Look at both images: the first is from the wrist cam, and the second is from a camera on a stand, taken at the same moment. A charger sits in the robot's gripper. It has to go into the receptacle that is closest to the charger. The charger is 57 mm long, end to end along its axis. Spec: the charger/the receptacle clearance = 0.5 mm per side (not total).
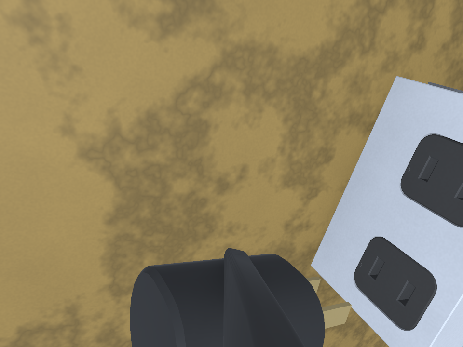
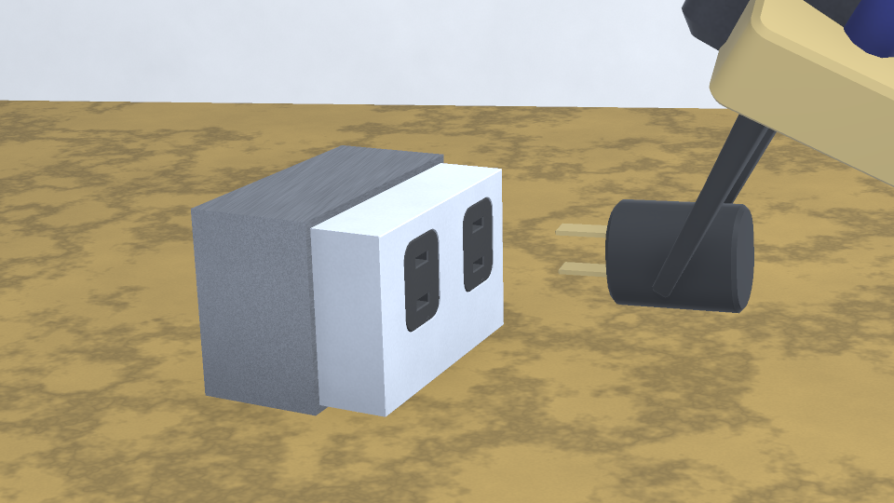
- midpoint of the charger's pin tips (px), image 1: (331, 298)
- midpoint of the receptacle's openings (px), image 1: (390, 280)
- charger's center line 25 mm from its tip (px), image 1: (265, 312)
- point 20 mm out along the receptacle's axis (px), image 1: (349, 284)
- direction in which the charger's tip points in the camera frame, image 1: [0.84, 0.04, 0.54]
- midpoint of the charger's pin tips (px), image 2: (559, 248)
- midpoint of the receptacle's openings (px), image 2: (478, 244)
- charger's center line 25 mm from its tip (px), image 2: (639, 253)
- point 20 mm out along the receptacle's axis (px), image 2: (538, 251)
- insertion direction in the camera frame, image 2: [-0.90, -0.11, 0.43]
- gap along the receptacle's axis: 2.50 cm
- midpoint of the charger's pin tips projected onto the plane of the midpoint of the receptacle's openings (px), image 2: (485, 239)
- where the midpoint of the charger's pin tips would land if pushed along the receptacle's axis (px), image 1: (384, 293)
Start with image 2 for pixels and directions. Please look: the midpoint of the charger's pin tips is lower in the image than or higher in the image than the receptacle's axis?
higher
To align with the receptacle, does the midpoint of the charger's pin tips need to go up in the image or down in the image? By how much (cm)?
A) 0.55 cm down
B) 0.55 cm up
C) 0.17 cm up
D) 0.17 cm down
D
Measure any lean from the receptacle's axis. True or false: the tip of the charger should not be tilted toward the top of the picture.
False
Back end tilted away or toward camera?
away
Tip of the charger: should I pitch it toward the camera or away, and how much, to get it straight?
Away, 2°
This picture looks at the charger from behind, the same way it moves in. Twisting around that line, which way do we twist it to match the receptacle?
Clockwise.
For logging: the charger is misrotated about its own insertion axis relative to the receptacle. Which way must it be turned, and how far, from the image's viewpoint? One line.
clockwise 5 degrees
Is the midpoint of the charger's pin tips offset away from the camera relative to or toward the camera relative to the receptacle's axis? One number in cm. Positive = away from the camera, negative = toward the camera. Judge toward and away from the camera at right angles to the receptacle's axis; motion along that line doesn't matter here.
0.46
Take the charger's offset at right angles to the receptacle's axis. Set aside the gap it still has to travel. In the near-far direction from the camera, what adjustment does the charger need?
Move it nearer the camera.
